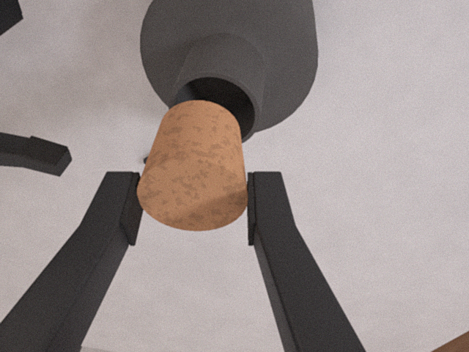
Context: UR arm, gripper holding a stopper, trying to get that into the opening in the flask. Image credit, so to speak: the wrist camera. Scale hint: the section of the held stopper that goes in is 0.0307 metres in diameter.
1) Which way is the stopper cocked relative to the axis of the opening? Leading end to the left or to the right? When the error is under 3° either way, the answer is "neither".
Left
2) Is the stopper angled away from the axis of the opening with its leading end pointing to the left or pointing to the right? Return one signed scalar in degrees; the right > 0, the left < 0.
-7
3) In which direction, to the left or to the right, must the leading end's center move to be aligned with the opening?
Right
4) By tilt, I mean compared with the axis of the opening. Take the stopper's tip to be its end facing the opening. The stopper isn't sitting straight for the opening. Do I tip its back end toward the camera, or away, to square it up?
Away
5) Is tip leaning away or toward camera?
away
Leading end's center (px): [200, 134]
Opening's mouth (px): [214, 114]
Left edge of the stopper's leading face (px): [160, 125]
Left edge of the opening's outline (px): [173, 101]
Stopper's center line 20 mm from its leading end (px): [195, 174]
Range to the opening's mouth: 13.3 cm
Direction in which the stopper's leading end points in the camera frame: [0.00, -0.72, 0.69]
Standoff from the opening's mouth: 12.8 mm
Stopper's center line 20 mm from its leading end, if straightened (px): [188, 174]
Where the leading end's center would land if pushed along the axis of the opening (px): [206, 113]
